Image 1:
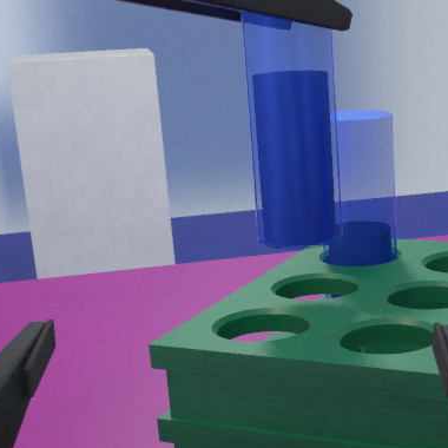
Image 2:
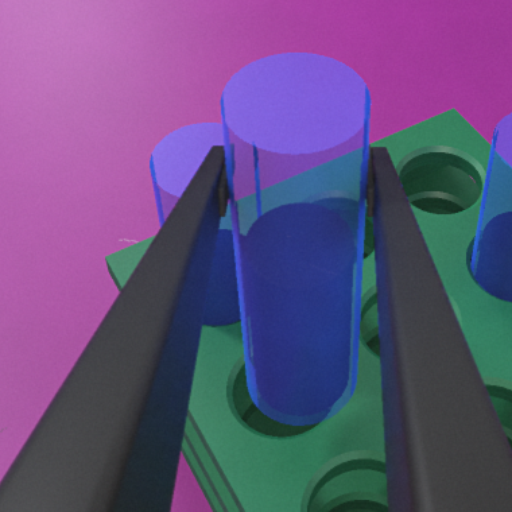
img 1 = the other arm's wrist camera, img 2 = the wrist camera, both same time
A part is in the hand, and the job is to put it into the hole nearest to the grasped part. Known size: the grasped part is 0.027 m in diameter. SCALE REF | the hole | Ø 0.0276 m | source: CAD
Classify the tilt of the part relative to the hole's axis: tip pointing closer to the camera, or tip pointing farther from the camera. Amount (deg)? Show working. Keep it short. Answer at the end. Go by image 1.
If it were straight, the part would be seen about 76° from end-on
It's seen about 76° from end-on
Its rear end leans 76 - 76 = 0°
So: 0°

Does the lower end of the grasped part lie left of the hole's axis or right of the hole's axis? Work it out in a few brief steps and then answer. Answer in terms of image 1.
Tip at [300, 239], hole at [316, 285]
Gap along the axis ≈ 18.4 mm
Pushed straight in, it lands at [304, 294]
Its miss has a component of 13.4 px left
Scale that way ≈ 3.05 px/mm
Offset = 13.4 / 3.05 = 4.4 mm
So: left

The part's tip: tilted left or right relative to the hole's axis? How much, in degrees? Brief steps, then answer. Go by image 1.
Tip at [300, 239]
50 mm back along its center line: [290, 80]
If it were straight, that would be at [290, 80]
The difference has a component of 0.0 px right
At about 3.29 px/mm, that's 0.0 / 3.29 = 0.0 mm
Its rear end leans asin(0.0 / 50) = 0° that way
So: 0°

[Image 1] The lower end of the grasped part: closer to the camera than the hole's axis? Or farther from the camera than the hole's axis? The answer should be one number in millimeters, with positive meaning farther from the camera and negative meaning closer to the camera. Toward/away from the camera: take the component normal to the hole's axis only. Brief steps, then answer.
Image 1: tip at [300, 239], hole at [316, 285]
Image 2: tip at [302, 377], hole at [284, 385]
Let g be the gap along the axis, d the offset away from image 1's camera, and s the offset to the right in image 1
s ≈ -4.4 mm
In image 1 it looks 15.0 mm out along the axis: 0.96 g + 0.29 d = 15.0
In image 2 it looks 4.4 mm across the axis (right is positive): -0.78 d + 0.62 s = 4.4
Solving: g = 18.4 mm, d = -9.1 mm
So: -9.1

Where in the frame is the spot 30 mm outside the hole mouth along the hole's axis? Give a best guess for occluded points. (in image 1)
[311, 197]

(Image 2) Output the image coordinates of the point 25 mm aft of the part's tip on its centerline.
[301, 318]

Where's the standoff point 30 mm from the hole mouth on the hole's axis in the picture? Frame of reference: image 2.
[281, 320]

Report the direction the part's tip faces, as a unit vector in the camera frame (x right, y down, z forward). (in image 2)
[-0.07, 0.73, 0.68]

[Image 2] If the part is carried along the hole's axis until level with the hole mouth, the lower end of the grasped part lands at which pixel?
[303, 415]
